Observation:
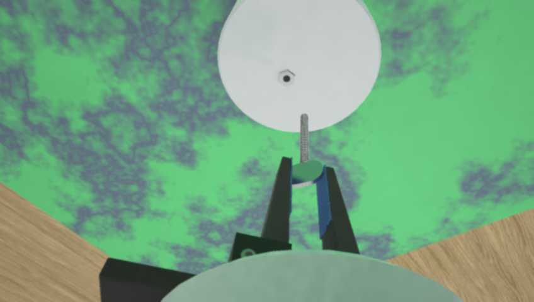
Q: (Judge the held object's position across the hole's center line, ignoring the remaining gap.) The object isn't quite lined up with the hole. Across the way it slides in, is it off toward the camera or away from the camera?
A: away
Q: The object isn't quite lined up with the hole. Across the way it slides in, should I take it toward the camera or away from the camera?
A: toward
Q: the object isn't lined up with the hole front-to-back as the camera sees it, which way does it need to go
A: forward, toward the camera
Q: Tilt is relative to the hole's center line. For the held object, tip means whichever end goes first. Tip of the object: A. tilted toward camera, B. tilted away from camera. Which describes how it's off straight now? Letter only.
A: A
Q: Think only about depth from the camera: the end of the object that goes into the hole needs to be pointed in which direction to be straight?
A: Away from the camera
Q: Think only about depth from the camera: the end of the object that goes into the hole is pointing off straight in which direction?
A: Toward the camera
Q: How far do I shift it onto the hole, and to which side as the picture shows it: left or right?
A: 9.8 mm to the left
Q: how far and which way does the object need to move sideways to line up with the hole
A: 9.8 mm left
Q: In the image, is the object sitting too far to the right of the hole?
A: Yes
